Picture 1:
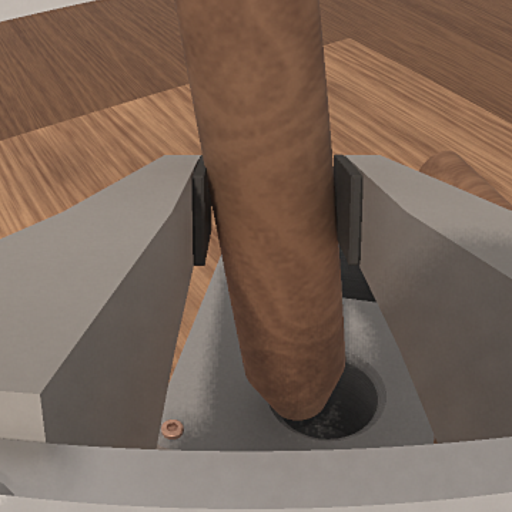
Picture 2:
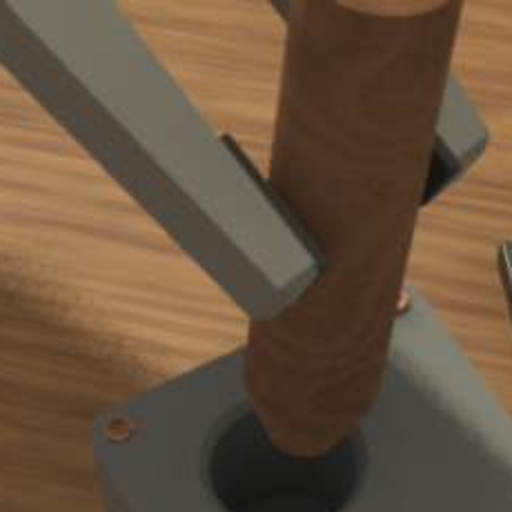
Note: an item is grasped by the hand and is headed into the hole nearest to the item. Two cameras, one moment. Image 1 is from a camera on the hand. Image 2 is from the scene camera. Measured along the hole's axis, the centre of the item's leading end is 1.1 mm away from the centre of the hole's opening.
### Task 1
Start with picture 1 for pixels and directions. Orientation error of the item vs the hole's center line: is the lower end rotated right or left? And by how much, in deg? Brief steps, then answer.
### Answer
Lower end at [299, 399]
50 mm back along its center line: [280, 249]
If it were straight, that would be at [311, 252]
The difference has a component of 31.7 px left
At about 4.81 px/mm, that's 31.7 / 4.81 = 6.6 mm
Its rear end leans asin(6.6 / 50) = 8° that way, so its lower end points right
So: Right, 8°

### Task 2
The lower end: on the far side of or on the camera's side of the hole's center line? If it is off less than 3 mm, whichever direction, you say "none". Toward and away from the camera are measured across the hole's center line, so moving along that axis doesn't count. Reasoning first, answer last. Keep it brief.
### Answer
Picture 1: lower end at [299, 399], hole at [327, 392]
Picture 2: lower end at [303, 426], hole at [283, 461]
Let g be the gap along the axis, d the offset away from picture 1's camera, and s the offset to the right in picture 1
s ≈ -6.9 mm
In picture 1 it looks -2.5 mm out along the axis: 0.62 g + 0.79 d + 0.02 s = -2.5
In picture 2 it looks 6.3 mm out along the axis: 0.53 g - 0.73 d - 0.43 s = 6.3
Solving: g = 1.0 mm, d = -3.8 mm
So: Camera's side
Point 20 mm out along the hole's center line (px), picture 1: [333, 341]
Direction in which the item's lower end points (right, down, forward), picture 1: [0.13, 0.86, 0.49]
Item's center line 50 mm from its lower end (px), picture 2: [334, 243]
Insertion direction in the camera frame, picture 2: [0.06, 0.51, 0.86]
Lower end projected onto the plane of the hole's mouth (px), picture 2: [303, 429]
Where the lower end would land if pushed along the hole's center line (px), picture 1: [299, 401]

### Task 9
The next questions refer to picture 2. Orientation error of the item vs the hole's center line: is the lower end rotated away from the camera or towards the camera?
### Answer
Towards
